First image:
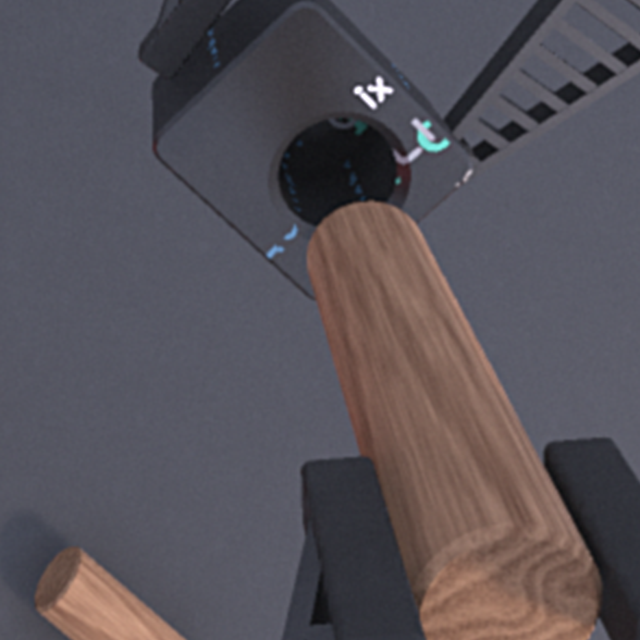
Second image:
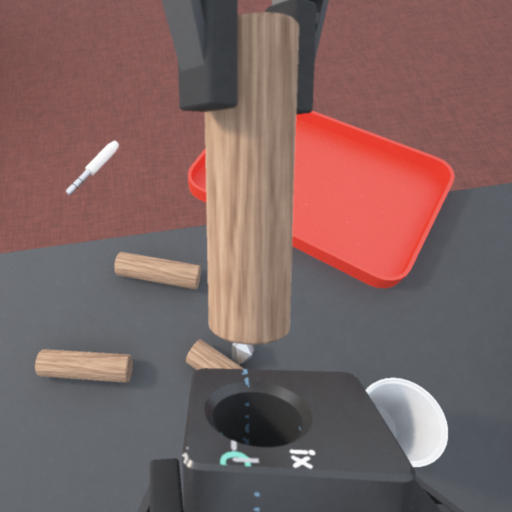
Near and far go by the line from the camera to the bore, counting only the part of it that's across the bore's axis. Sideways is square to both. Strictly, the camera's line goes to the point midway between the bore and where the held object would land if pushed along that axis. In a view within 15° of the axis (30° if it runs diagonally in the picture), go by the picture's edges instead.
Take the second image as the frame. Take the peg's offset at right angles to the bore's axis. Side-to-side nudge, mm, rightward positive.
2.1 mm
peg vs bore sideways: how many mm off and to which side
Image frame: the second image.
2.1 mm, left
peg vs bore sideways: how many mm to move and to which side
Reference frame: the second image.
2.1 mm, right
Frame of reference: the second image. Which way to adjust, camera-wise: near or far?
Near.
